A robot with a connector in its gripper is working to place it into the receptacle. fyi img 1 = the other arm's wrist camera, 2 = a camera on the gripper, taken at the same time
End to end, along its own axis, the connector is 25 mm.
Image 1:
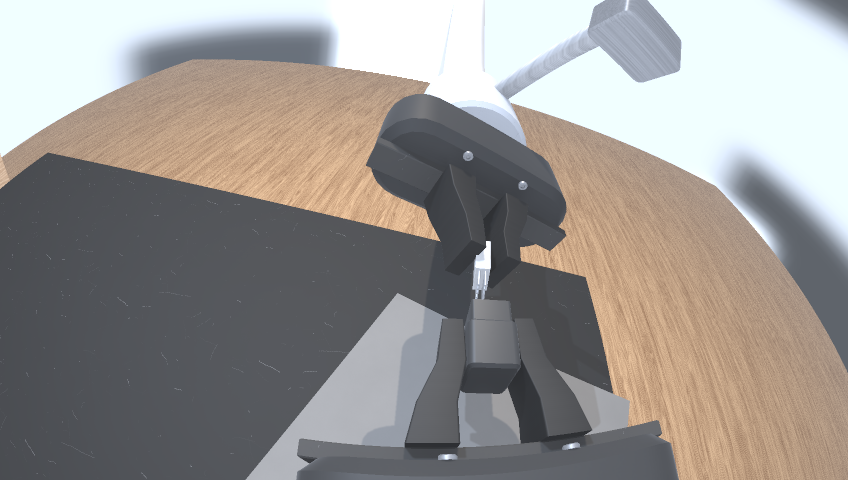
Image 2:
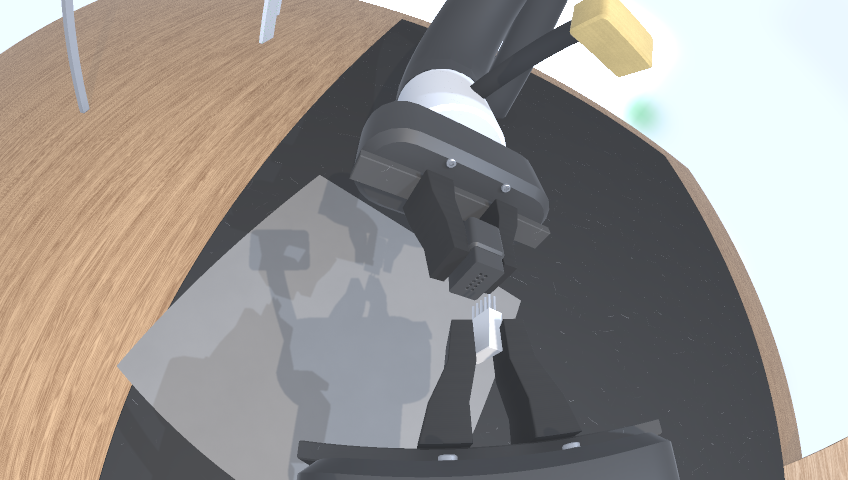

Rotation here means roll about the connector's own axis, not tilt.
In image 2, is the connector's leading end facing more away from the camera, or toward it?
Away
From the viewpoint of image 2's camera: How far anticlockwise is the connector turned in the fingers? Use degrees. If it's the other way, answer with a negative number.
-29
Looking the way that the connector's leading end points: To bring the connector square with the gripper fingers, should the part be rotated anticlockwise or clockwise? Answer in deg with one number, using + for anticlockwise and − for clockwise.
29
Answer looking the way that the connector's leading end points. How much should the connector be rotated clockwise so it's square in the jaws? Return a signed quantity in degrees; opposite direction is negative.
-29
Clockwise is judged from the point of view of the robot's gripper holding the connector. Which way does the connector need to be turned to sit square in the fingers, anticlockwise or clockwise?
Anticlockwise
